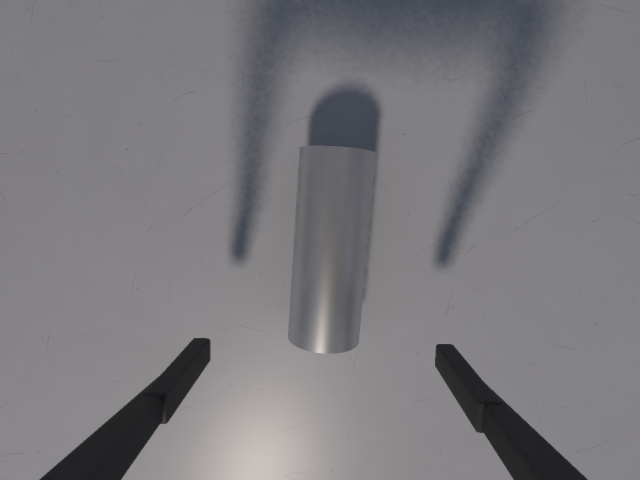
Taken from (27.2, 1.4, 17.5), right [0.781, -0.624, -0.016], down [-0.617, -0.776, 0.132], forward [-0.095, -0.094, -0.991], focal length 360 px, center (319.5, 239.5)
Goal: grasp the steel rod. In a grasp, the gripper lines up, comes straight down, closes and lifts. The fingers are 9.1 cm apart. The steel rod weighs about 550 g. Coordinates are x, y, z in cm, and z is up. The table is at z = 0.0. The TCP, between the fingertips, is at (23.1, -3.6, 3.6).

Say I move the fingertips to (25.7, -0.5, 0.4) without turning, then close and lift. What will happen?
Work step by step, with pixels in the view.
Open fingertips: (230, 240) and (420, 244)
Their height above the table: 0.4 cm
Way in: clear.
The fingers overlap it by 2.8 cm from their tips.
Width at the pads: 3.2 cm
Once gripped, the pads press on it head-on.
Weight: about 550 g
Center of mass: (330, 247), 0.0 cm horizontally from the middle of where it's gripped
The pads can hold that.
Answer: It's held firmly, and lifts cleanly.
